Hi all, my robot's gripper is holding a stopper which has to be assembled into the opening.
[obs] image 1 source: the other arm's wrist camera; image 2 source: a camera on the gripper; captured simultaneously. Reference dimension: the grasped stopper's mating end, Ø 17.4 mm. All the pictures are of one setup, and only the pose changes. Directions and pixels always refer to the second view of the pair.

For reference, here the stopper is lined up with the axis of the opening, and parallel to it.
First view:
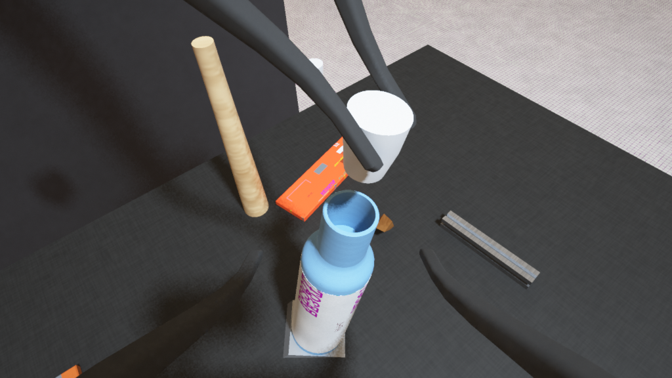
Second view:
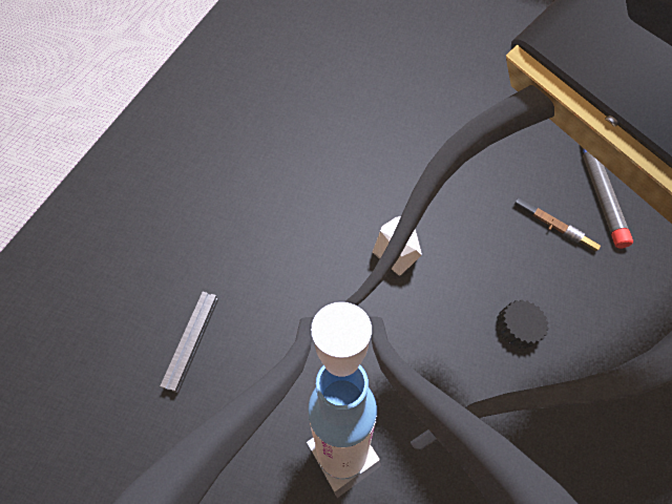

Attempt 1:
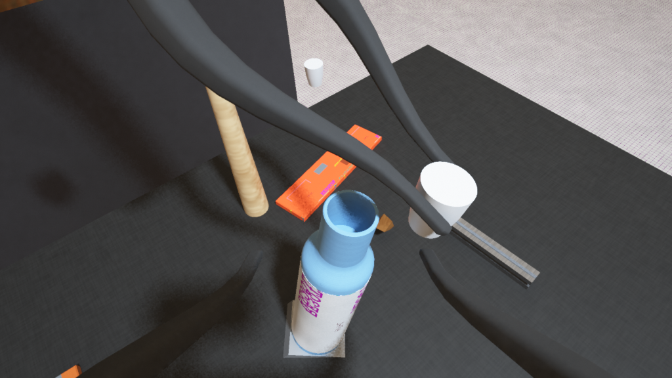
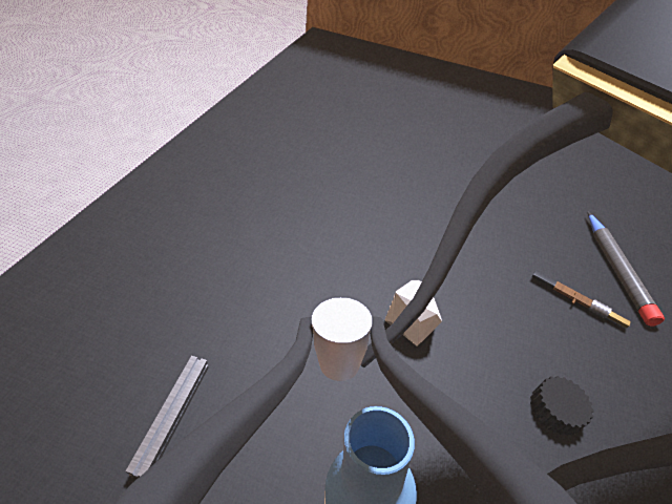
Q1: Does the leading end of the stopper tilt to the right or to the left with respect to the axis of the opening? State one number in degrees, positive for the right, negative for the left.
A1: 0
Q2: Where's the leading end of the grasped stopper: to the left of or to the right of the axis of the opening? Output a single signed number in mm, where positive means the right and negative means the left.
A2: -15
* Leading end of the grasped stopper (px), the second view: (339, 364)
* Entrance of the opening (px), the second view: (379, 437)
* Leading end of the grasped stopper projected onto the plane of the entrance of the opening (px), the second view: (339, 367)

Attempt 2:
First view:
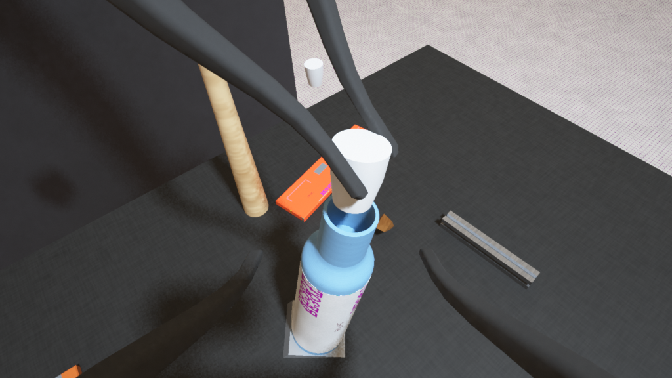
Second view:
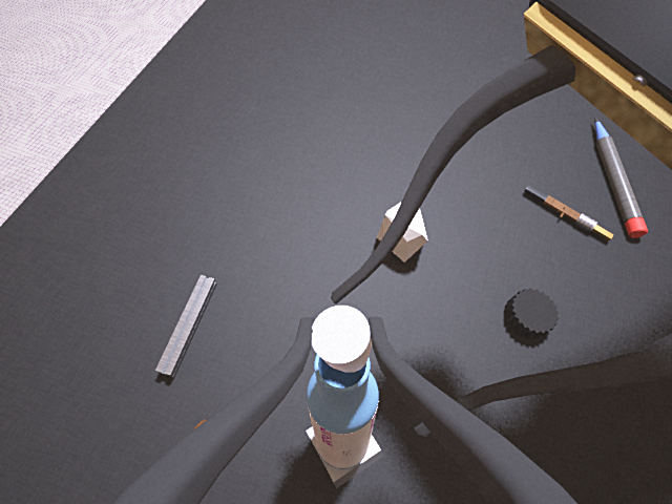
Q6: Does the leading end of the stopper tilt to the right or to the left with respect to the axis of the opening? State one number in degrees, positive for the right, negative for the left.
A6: +9
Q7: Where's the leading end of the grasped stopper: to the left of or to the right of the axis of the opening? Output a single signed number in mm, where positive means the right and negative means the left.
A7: +3
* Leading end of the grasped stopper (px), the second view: (350, 353)
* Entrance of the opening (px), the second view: (342, 363)
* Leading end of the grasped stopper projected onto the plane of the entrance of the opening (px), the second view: (349, 363)

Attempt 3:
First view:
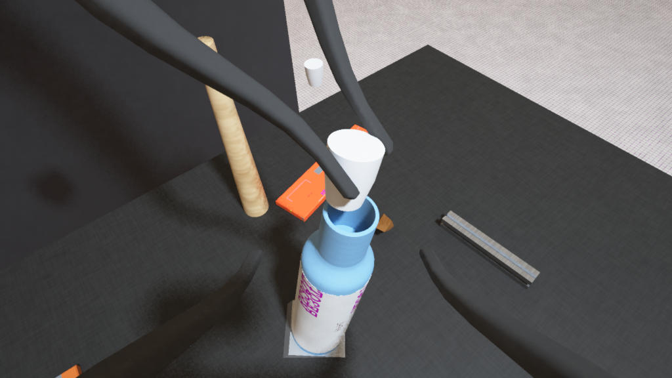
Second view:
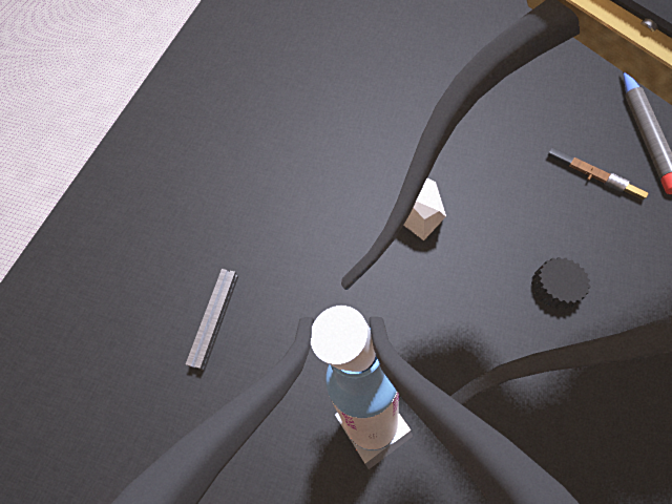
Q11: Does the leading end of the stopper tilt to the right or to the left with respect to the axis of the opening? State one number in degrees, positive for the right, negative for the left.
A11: +11
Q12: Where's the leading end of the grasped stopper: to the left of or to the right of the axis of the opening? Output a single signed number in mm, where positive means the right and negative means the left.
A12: +1
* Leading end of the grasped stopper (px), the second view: (357, 352)
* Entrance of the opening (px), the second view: (354, 350)
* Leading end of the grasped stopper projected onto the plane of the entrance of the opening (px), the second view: (358, 359)
